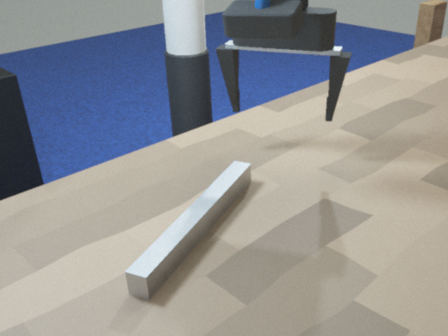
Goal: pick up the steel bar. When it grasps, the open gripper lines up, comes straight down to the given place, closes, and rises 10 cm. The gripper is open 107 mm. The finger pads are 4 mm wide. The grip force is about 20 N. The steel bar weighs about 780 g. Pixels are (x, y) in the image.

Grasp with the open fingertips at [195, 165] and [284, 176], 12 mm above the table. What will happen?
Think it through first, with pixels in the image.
Way in: clear.
The fingers overlap it by 11 mm from their tips.
Width at the pads: 19 mm
Once gripped, the pads press on it head-on.
Weight: about 780 g
Center of mass: [199, 219], 106 mm horizontally from the middle of where it's gripped
That's more twist than the pads can resist.
Answer: It swings in the fingers, since they grip too far from its center of mass.
